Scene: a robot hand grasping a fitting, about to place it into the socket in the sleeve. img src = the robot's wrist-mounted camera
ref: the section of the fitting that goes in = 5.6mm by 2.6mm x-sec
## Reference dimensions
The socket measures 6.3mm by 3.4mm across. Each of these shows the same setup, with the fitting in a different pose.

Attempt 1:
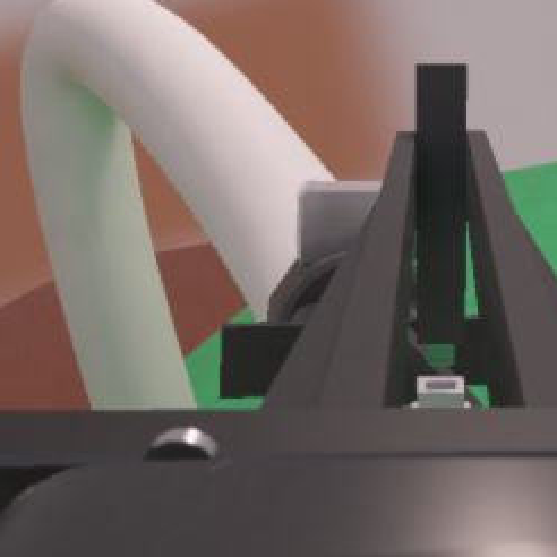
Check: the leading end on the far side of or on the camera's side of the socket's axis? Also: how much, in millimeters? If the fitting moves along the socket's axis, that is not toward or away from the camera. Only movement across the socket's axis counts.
0.0 mm
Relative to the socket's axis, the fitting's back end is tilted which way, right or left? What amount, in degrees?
0.0 deg
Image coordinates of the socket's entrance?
[440, 384]

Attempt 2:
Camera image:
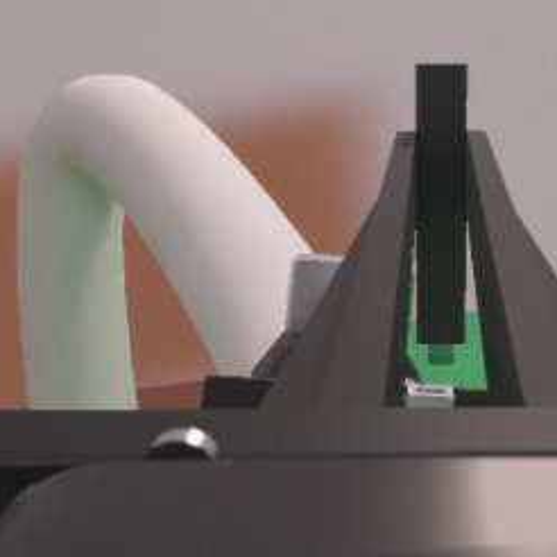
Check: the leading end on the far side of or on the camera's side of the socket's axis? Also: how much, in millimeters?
1.8 mm to the camera's side
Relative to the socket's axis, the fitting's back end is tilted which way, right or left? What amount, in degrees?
3.3 deg left
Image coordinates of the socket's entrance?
[430, 390]

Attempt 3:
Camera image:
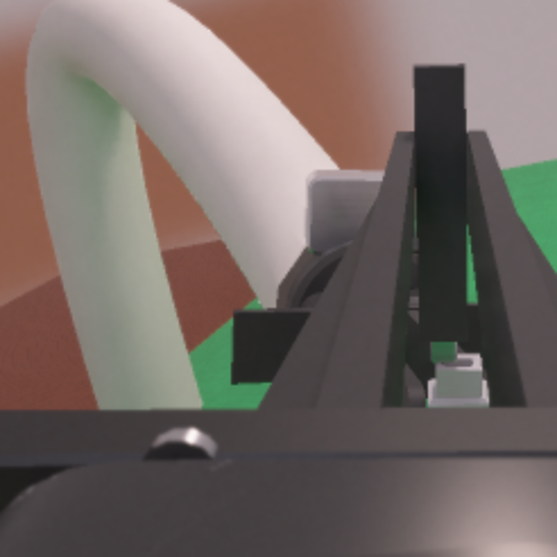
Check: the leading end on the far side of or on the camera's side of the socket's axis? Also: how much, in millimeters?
0.1 mm to the camera's side
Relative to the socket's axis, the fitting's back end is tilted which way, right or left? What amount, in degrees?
1.0 deg left
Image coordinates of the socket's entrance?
[458, 362]

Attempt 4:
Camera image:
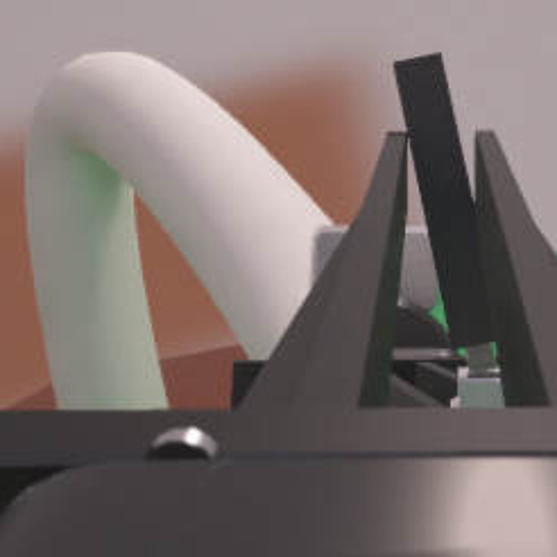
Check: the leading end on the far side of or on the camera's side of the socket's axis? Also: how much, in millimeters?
0.2 mm to the camera's side
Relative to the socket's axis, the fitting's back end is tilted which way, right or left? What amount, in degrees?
12.7 deg left
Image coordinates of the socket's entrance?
[483, 374]

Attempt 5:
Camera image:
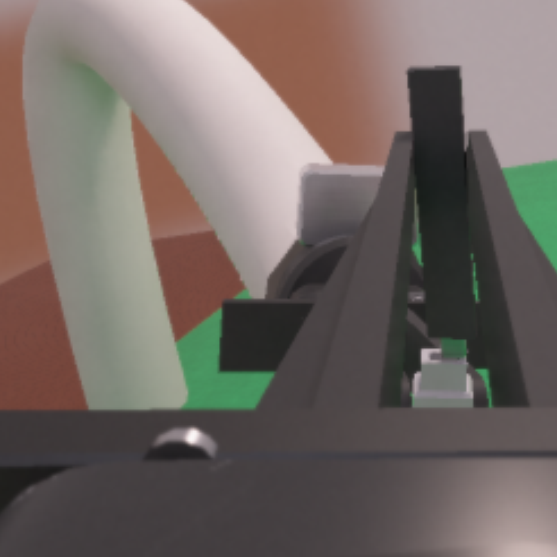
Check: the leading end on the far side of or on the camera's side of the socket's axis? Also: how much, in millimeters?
0.6 mm to the camera's side
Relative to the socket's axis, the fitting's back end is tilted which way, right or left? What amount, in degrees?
5.7 deg left
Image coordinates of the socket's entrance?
[444, 356]

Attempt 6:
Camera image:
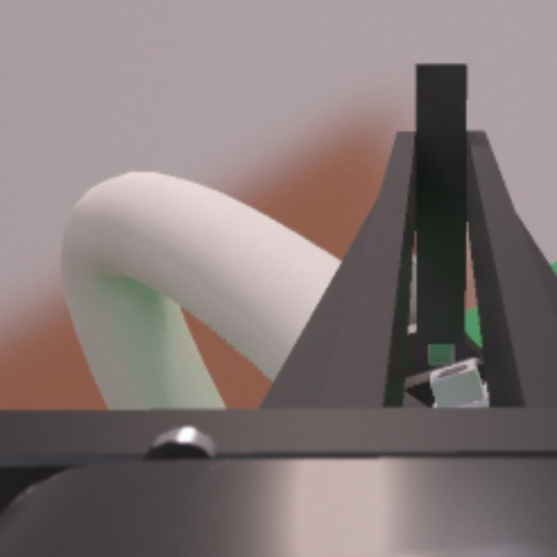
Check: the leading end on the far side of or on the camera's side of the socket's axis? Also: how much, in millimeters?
1.1 mm to the far side
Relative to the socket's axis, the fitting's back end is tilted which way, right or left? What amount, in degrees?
16.6 deg right
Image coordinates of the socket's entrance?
[452, 370]

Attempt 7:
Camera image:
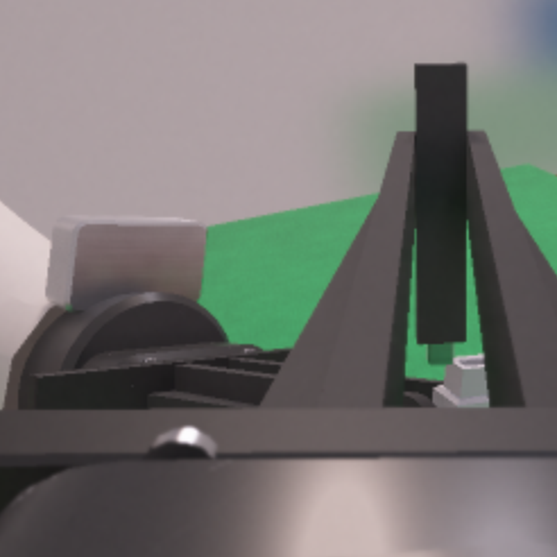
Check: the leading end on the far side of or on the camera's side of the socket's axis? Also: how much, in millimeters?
4.8 mm to the camera's side
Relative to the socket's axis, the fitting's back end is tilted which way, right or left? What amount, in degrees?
5.7 deg left
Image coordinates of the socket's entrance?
[473, 361]

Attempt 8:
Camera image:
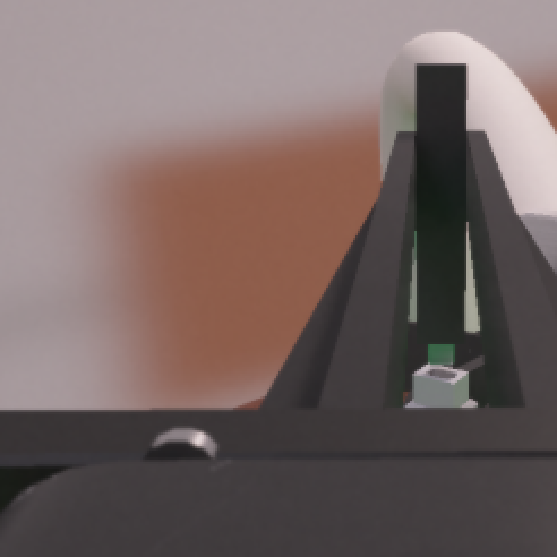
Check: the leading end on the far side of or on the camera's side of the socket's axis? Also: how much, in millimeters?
0.3 mm to the far side
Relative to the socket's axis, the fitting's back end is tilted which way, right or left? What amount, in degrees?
0.3 deg left
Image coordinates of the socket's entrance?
[440, 373]
